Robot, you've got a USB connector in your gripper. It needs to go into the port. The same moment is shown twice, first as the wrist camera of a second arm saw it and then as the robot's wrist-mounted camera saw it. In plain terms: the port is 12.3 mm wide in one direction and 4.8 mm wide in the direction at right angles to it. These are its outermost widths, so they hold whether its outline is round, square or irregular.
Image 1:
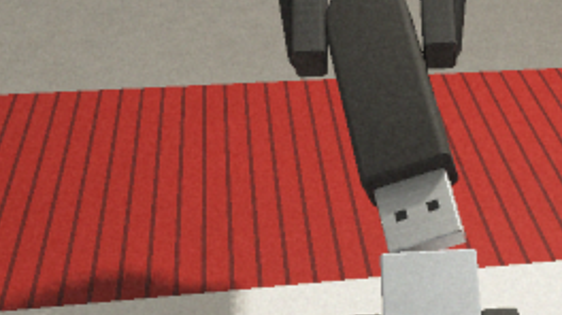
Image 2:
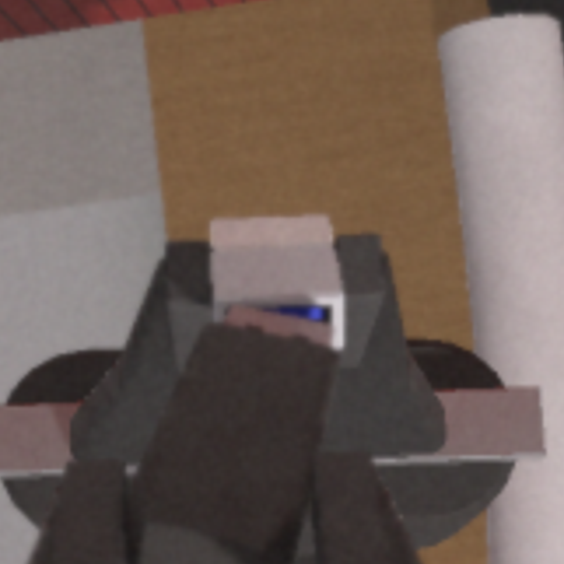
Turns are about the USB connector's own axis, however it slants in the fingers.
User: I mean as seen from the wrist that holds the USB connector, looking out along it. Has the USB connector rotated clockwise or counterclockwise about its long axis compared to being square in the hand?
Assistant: clockwise
